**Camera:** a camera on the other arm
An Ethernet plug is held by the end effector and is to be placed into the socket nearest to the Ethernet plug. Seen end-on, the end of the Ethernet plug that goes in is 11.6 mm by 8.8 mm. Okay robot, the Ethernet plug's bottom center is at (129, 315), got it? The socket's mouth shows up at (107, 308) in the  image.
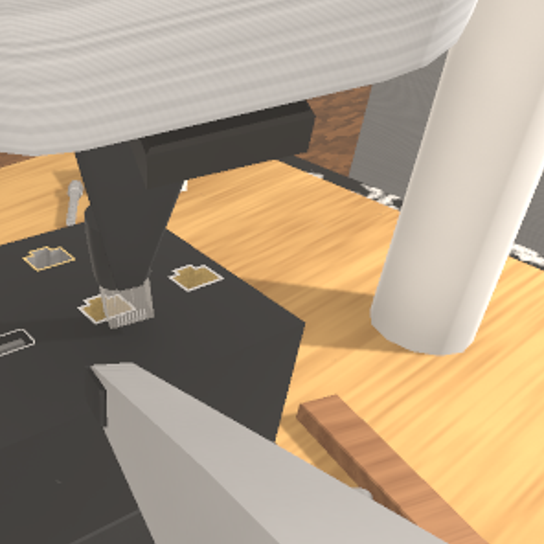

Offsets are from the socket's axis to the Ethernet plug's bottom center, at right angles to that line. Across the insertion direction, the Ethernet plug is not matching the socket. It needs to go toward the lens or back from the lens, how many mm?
Back from the lens, 7.8 mm.
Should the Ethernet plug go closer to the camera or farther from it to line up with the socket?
Farther
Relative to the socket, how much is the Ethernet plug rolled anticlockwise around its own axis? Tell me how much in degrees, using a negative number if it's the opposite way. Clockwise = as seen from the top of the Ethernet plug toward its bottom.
-21
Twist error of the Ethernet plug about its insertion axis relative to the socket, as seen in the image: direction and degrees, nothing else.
clockwise 21°
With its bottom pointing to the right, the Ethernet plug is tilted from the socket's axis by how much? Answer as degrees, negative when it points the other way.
11
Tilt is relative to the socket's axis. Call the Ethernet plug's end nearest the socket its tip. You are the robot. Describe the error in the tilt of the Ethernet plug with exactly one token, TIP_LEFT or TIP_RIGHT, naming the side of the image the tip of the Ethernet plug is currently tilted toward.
TIP_RIGHT
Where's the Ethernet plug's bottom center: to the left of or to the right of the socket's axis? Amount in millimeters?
5.9 mm right
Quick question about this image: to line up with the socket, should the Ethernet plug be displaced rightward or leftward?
It should be displaced leftward.
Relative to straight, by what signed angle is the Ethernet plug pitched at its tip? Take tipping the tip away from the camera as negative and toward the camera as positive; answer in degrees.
-10°
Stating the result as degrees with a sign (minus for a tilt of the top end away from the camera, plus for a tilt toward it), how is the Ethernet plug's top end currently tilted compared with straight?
+10°
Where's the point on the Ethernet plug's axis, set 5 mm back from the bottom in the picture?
(126, 301)
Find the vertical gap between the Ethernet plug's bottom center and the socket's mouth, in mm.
3.8
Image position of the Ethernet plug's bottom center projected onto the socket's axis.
(108, 297)
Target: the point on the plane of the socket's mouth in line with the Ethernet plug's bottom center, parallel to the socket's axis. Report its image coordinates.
(127, 327)
